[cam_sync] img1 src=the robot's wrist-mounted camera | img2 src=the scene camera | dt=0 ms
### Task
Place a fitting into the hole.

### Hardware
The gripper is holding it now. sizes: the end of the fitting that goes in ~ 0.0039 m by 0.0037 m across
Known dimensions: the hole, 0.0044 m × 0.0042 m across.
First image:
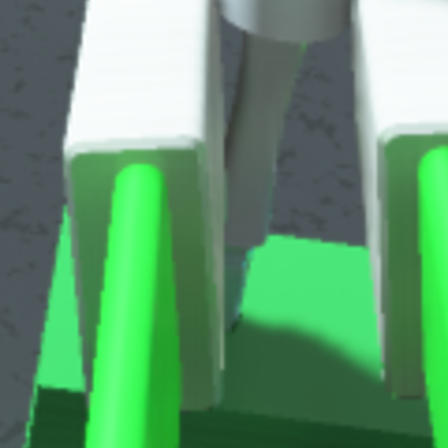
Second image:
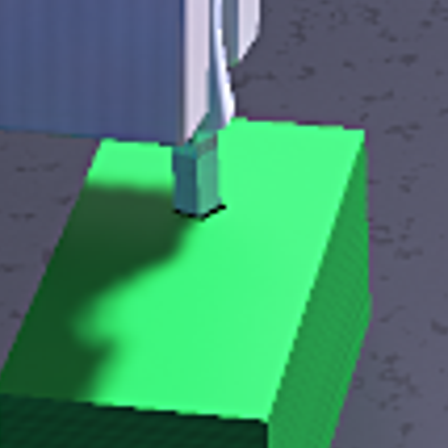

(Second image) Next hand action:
It's lined up and straight, so guide it straight in.
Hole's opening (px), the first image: [216, 316]
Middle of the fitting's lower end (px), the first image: [215, 315]
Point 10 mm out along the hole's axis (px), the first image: [238, 209]
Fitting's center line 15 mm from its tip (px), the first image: [249, 153]
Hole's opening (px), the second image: [199, 205]
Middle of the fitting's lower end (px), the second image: [197, 203]
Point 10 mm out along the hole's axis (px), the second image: [193, 104]
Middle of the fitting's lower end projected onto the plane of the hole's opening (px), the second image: [197, 204]
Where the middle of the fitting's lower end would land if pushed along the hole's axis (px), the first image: [215, 317]
